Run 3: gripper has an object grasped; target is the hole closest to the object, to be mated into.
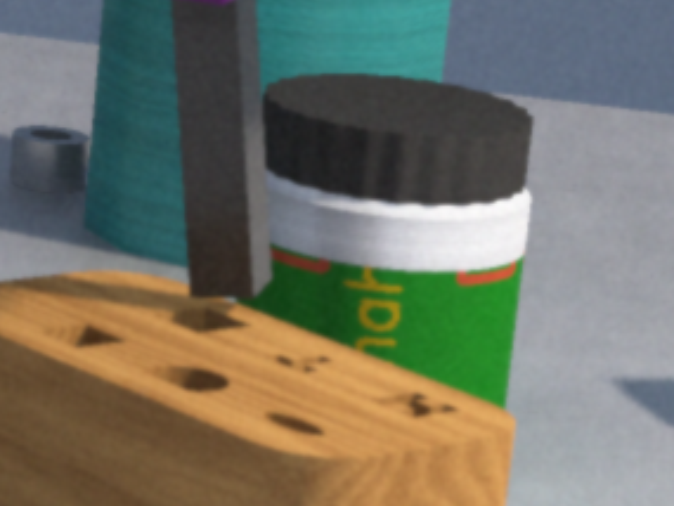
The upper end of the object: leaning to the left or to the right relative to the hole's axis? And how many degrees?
Left, 9°
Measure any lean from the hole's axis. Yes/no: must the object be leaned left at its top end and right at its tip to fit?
no
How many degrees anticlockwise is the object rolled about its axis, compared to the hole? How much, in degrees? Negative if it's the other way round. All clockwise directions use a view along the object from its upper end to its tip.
33
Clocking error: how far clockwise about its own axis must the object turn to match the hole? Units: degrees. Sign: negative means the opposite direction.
33
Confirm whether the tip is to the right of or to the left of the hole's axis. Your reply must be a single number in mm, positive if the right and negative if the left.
4
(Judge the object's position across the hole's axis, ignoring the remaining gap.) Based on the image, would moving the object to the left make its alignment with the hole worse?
No
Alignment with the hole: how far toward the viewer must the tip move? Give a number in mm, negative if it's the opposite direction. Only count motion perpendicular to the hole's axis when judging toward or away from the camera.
7
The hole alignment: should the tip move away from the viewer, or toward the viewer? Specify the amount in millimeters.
Toward, 7 mm
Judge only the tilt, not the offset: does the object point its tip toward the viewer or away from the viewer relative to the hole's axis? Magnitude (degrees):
Away, 2°
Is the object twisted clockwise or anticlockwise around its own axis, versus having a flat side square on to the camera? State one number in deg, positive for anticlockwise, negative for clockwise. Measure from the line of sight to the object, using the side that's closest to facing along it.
-17
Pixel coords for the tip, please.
(231, 288)
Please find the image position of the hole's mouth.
(202, 320)
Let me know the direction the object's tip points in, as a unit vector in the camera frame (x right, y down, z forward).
[0.05, 0.93, 0.37]
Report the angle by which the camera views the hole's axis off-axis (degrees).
75°
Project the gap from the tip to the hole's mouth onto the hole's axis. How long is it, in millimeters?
4 mm
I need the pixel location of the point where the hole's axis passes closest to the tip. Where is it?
(204, 297)
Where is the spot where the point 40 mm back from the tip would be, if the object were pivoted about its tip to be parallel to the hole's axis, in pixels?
(256, 33)
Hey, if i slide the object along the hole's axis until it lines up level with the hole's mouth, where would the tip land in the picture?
(228, 310)
